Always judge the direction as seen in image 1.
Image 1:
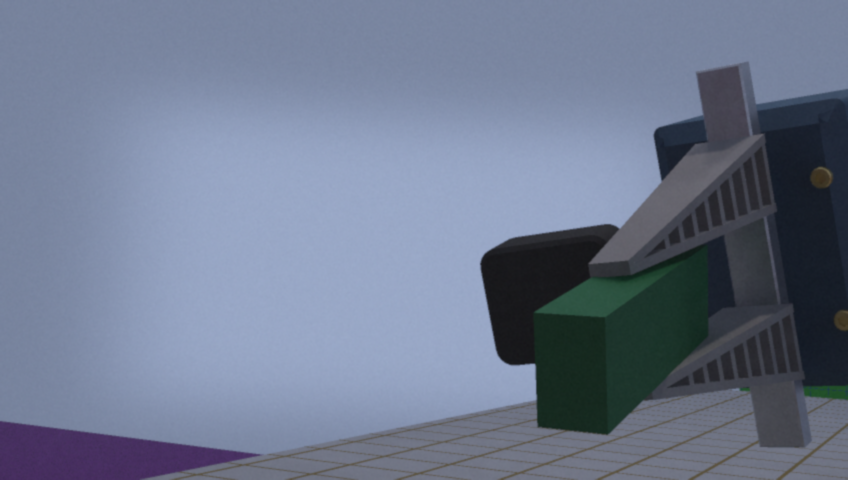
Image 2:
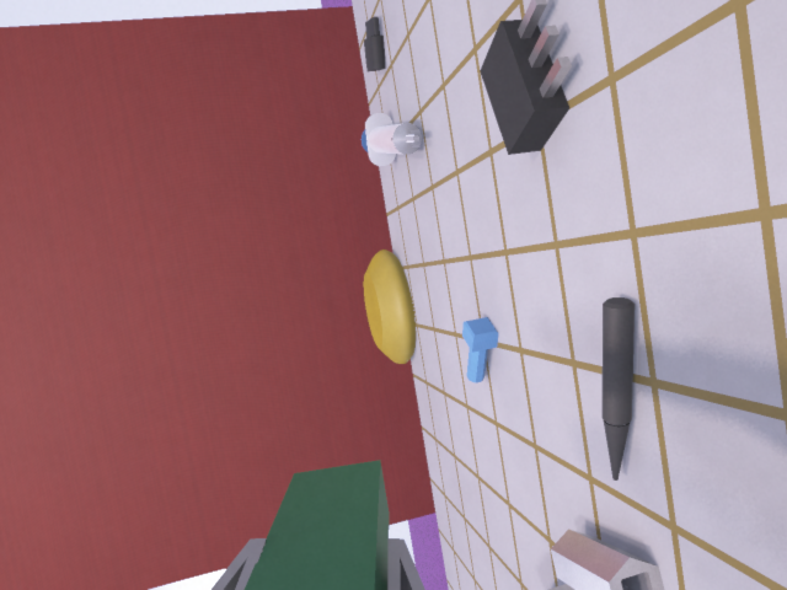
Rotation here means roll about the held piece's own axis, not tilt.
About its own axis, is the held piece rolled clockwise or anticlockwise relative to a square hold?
clockwise
